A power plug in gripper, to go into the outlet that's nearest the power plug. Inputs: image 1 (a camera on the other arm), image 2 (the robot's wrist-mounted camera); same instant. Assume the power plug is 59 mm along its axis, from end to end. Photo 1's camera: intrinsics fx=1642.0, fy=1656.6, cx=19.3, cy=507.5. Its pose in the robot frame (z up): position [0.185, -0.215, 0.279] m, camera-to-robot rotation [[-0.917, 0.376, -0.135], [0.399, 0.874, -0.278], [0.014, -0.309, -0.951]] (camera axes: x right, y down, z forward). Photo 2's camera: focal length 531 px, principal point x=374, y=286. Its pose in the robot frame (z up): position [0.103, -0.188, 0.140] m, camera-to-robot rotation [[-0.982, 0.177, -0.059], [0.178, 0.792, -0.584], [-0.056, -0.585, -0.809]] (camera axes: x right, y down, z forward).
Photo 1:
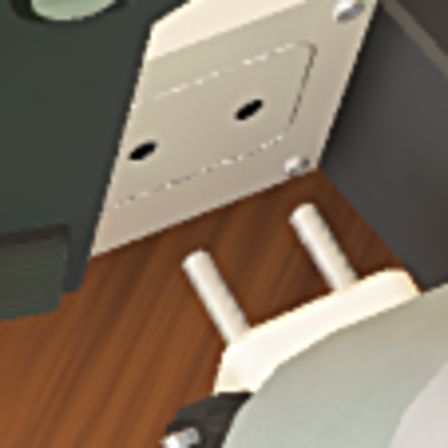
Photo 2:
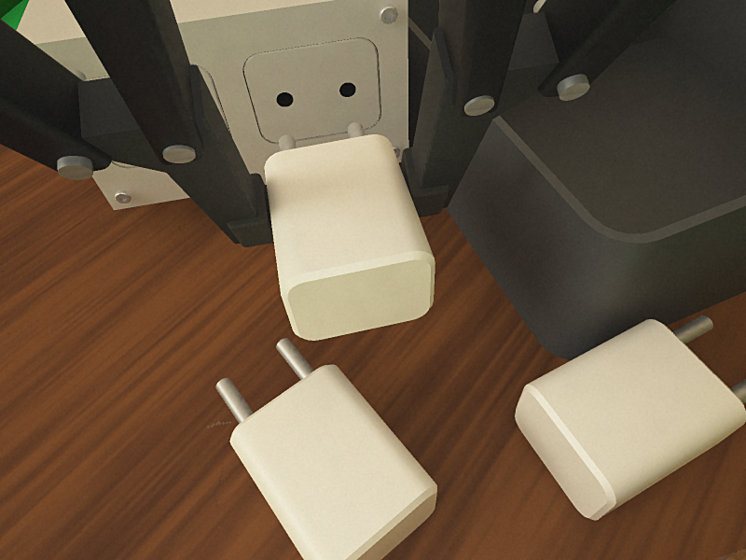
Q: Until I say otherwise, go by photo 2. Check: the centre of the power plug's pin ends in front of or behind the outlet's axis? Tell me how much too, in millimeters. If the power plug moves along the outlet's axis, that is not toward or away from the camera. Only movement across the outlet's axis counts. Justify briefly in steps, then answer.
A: Photo 2: tip at x=321, y=134, outlet at x=316, y=94
Photo 1: tip at x=247, y=234, outlet at x=196, y=130
Let g be the gap along the axis, d the offset away from photo 2's camera, and s the offset to the right in photo 2
s ≈ -0.8 mm
In photo 2 it looks 10.1 mm out along the axis: 0.55 g + 0.83 d = 10.1
In photo 1 it looks 17.8 mm out along the axis: 0.91 g + 0.4 d + 0.14 s = 17.8
Solving: g = 20.2 mm, d = -1.2 mm
Final answer: 1.2 mm in front

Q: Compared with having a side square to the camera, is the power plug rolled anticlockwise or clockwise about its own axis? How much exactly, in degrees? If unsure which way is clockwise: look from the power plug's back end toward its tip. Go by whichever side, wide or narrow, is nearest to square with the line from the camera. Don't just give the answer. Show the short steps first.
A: Across its tip, its midline runs from x=279, y=141 to x=362, y=126
Square to the camera, that would run from x=279, y=143 to x=362, y=124
So it's rolled about 4° clockwise
Final answer: 4° clockwise

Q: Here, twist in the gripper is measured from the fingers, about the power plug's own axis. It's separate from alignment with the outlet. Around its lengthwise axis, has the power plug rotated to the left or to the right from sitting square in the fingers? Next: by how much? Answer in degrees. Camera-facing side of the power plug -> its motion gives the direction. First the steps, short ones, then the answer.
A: Across its tip, its midline runs from x=279, y=141 to x=362, y=126
Square in the fingers, that would run from x=279, y=141 to x=362, y=126
So it's rolled about 0°
Final answer: 0°

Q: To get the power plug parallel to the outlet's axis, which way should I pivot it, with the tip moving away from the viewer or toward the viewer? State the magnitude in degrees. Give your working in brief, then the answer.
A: If it were straight, the power plug would be seen about 38° from end-on
It's seen about 36° from end-on
Its back end leans 38 - 36 = 2° toward the viewer, so its tip points away from the viewer
Final answer: 2° toward

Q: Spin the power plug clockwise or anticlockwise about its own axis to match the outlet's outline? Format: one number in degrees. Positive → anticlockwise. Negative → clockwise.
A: 0

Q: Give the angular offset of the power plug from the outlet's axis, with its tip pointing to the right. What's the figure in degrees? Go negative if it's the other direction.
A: -2

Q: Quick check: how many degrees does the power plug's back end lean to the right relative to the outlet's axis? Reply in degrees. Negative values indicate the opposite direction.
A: +2

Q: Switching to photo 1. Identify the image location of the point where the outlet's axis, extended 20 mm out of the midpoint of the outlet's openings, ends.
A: x=250, y=234

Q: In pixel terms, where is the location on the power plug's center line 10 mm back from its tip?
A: x=278, y=286

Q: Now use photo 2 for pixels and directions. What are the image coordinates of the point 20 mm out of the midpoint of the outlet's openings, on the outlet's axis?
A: x=324, y=136

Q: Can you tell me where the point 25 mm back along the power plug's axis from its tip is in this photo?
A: x=336, y=194

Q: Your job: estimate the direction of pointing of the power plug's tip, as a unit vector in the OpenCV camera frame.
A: [-0.21, -0.77, 0.60]

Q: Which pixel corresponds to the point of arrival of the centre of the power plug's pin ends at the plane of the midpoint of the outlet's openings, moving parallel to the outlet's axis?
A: x=312, y=91

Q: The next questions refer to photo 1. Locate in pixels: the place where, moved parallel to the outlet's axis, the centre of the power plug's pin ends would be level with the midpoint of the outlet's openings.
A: x=192, y=128

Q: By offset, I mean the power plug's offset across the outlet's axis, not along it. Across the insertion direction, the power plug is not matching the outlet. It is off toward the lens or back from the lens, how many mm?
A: Toward the lens, 1.6 mm.
